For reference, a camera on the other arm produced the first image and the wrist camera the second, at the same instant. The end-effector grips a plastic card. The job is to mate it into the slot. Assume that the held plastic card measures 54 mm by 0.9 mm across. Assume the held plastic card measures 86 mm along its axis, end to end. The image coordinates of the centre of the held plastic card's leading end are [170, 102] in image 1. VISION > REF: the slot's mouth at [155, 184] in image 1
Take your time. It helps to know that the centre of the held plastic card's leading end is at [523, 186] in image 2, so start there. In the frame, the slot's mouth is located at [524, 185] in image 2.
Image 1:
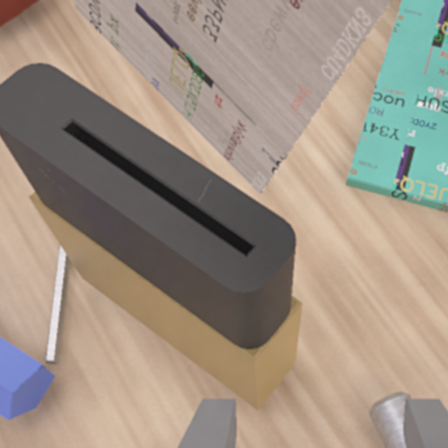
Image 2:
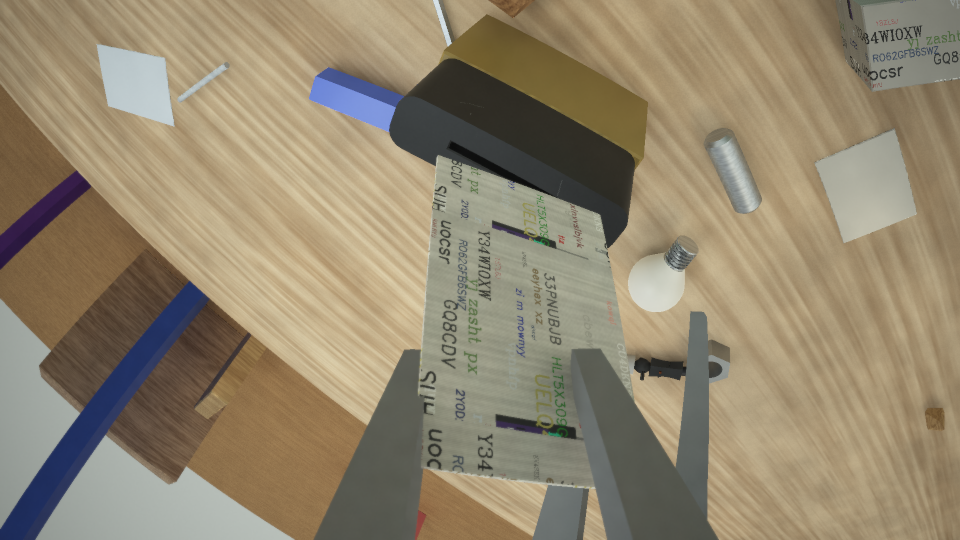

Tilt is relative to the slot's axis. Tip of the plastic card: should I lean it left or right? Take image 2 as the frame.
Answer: Right.
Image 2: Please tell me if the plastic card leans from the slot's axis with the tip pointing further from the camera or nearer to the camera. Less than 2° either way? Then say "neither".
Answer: Nearer
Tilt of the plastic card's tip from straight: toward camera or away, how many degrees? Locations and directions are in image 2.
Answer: Toward, 4°
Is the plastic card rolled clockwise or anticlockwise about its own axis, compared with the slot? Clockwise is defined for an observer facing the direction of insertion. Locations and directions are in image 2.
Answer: Clockwise
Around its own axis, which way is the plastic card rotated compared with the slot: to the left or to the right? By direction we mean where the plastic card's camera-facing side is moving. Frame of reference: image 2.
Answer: Right
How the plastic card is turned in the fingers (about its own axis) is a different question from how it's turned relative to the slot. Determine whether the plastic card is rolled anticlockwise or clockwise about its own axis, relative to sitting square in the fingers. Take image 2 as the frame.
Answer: Clockwise
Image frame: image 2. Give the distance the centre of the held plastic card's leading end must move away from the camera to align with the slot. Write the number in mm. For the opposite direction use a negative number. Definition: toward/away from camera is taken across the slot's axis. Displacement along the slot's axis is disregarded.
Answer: 11
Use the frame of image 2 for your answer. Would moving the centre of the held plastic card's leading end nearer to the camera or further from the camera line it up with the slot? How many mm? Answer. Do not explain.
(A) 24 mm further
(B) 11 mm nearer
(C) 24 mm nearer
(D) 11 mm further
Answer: D
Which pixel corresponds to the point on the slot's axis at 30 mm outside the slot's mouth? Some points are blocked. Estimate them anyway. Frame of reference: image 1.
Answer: [127, 92]
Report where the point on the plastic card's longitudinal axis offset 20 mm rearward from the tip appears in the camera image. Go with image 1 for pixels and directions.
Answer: [180, 49]
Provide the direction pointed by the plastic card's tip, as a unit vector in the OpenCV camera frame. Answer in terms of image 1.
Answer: [-0.28, 0.16, 0.95]
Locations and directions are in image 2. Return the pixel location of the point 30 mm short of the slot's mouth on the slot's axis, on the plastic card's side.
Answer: [500, 239]
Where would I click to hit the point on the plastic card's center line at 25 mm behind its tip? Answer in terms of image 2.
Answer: [528, 251]
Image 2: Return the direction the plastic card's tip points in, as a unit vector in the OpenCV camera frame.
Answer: [0.00, -0.78, 0.63]
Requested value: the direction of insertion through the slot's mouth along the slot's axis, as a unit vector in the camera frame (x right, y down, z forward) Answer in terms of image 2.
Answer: [0.29, -0.64, 0.71]
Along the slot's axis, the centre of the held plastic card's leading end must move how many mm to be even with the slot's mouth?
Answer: 17 mm
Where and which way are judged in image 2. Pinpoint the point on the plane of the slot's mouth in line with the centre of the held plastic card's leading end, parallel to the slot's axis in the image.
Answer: [535, 159]
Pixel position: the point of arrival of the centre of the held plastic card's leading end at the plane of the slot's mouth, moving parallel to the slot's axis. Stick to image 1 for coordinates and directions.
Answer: [181, 151]
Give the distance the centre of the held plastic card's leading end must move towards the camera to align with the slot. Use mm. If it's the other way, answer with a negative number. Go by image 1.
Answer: 8
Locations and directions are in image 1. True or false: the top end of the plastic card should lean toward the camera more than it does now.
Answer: False
